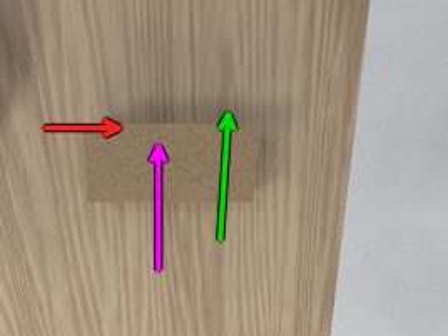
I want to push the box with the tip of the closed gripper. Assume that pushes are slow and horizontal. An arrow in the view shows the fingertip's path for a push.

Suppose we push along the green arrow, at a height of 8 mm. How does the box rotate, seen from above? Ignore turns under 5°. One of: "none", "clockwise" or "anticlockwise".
anticlockwise
